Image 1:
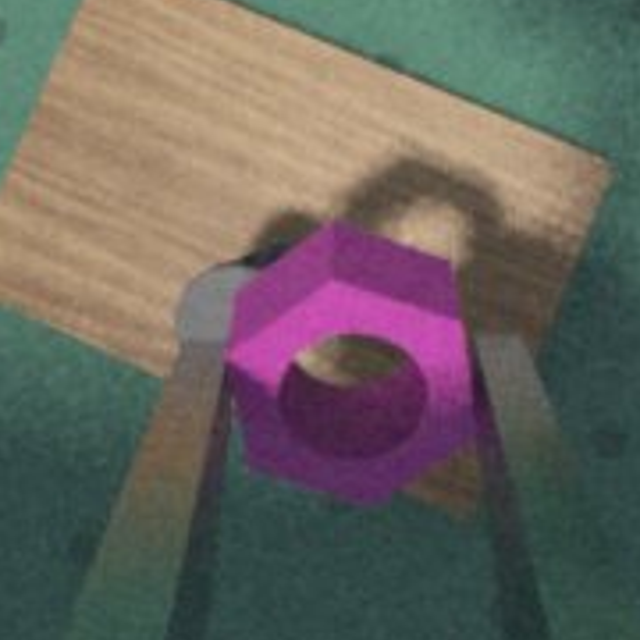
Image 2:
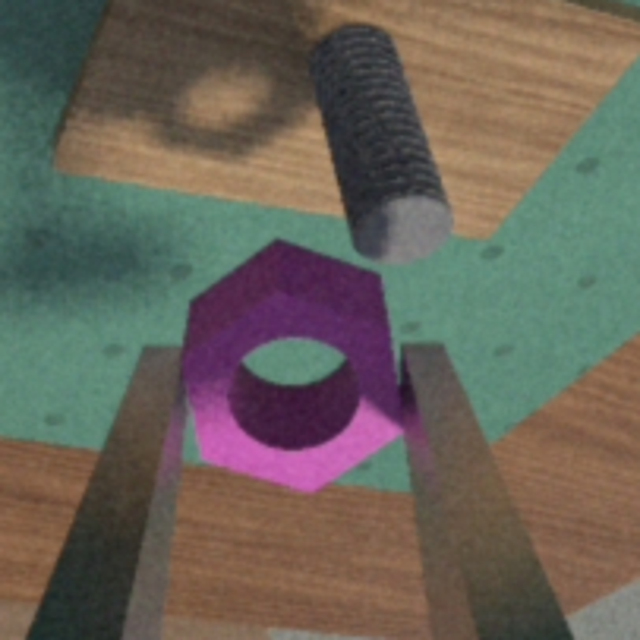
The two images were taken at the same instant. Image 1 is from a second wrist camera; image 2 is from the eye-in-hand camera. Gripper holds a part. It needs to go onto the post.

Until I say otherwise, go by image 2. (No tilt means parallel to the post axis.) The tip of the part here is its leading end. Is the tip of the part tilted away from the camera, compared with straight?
Yes
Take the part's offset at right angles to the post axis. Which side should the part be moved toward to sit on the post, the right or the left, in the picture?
right
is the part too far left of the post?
yes
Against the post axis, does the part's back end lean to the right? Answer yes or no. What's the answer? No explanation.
no
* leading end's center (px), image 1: (352, 328)
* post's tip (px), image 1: (229, 323)
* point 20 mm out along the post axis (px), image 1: (196, 342)
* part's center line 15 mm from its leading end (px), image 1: (353, 389)
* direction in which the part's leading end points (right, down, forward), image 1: [-0.04, -0.31, 0.95]
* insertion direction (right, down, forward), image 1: [0.10, 0.11, 0.99]
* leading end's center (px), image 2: (293, 333)
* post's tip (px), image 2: (403, 233)
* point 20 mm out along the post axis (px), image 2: (430, 326)
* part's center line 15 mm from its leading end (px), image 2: (294, 387)
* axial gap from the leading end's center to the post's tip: 0.016 m
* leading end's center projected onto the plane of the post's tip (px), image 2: (279, 255)
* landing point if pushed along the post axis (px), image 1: (365, 313)
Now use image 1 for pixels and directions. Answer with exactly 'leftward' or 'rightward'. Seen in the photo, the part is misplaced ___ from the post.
rightward
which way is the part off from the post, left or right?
right
